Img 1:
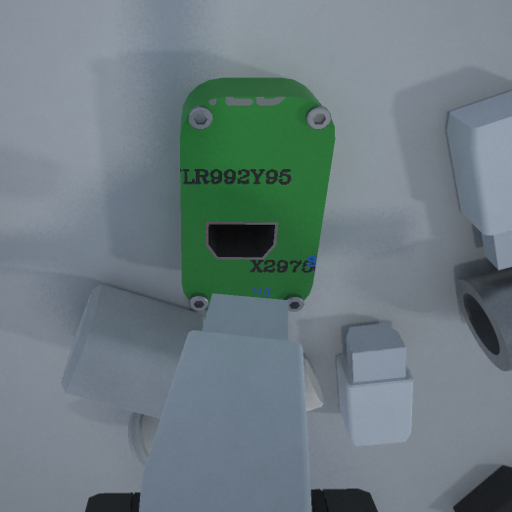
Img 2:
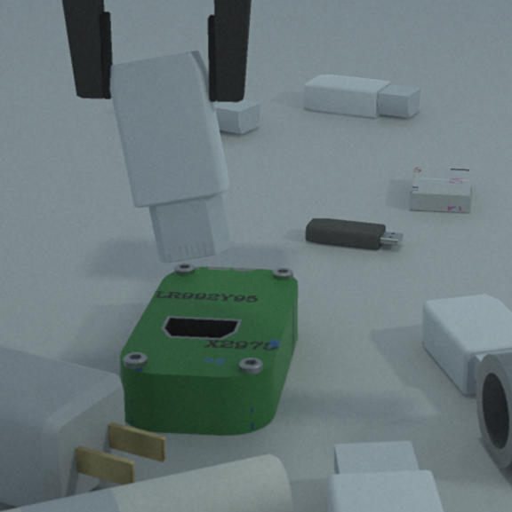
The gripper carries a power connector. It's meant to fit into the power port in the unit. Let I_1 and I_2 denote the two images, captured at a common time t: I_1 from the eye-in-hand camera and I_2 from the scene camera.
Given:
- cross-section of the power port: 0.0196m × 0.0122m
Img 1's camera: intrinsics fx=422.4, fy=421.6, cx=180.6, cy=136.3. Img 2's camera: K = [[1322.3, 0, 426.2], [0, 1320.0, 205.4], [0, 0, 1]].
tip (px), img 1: x=249, y=316
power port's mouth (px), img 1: x=240, y=241
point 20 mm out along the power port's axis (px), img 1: x=249, y=290
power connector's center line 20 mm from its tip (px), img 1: x=242, y=376
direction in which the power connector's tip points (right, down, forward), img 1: [0.23, -0.23, 0.95]
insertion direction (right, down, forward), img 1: [0.02, -0.41, 0.91]
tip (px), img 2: x=194, y=255
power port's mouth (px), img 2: x=200, y=328
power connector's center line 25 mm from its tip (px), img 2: x=176, y=165
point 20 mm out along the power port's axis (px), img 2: x=198, y=262
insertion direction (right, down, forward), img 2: [-0.04, 0.94, 0.33]
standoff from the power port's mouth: 23.9 mm
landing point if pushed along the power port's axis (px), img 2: x=196, y=335
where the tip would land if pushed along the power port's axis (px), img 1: x=240, y=253
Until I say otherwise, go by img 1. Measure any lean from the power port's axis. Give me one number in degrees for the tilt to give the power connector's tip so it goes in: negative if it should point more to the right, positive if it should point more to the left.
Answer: +10°
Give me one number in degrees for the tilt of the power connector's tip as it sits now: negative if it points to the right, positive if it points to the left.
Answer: -10°
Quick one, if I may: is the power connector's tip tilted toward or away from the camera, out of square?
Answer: Away
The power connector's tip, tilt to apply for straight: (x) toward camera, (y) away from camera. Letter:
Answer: x
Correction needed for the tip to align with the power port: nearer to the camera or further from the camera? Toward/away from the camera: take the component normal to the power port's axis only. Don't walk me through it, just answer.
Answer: nearer
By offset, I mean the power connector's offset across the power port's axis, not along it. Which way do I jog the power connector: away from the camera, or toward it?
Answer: toward
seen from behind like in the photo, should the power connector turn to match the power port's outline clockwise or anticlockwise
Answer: clockwise
